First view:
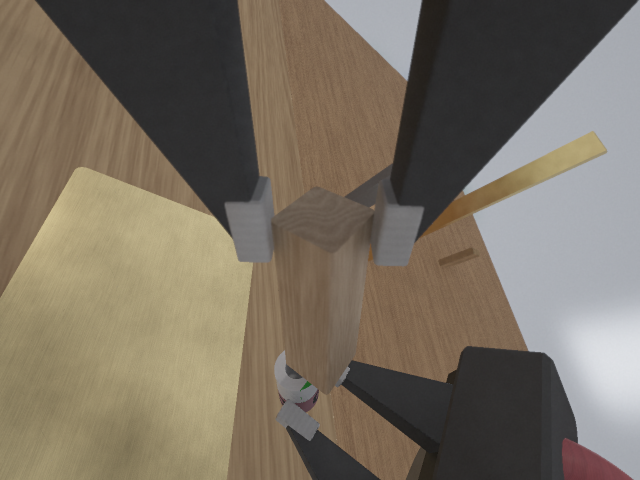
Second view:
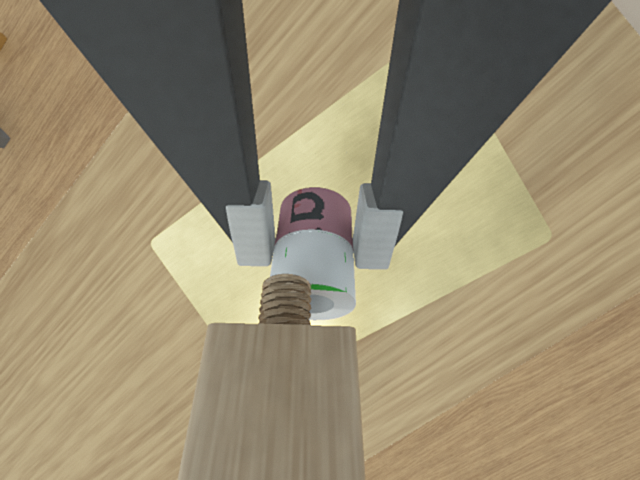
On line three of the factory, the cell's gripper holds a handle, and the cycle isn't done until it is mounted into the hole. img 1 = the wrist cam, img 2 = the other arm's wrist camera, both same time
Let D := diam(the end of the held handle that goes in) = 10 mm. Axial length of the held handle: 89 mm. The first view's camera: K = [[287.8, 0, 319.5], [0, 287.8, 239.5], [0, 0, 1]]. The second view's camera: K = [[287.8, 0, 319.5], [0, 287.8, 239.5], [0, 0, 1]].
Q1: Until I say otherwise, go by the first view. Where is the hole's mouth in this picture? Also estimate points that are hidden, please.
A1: [296, 367]
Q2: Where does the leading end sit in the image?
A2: [321, 369]
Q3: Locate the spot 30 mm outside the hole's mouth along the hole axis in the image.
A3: [293, 331]
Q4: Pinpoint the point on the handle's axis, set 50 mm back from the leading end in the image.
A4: [322, 306]
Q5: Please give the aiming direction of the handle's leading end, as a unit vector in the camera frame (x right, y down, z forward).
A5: [0.00, 0.72, 0.69]
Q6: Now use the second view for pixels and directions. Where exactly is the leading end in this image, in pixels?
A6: [286, 285]
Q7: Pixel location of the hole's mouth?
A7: [311, 304]
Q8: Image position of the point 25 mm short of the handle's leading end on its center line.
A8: [277, 434]
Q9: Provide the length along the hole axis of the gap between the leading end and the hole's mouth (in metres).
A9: 0.000 m
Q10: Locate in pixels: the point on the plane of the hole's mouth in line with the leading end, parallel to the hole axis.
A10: [287, 283]
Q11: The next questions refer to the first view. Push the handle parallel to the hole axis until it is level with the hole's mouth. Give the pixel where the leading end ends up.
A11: [321, 369]
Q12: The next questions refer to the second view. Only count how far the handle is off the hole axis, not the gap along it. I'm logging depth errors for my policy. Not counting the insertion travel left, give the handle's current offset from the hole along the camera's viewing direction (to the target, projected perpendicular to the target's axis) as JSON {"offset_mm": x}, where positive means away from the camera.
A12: {"offset_mm": -10}
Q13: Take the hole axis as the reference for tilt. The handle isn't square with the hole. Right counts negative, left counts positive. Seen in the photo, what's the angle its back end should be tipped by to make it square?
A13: 2°
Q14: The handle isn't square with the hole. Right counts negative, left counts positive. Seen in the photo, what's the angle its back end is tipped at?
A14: -2°
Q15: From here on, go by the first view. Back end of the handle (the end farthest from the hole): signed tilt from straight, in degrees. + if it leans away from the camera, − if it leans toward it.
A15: -3°
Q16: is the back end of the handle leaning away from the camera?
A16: no
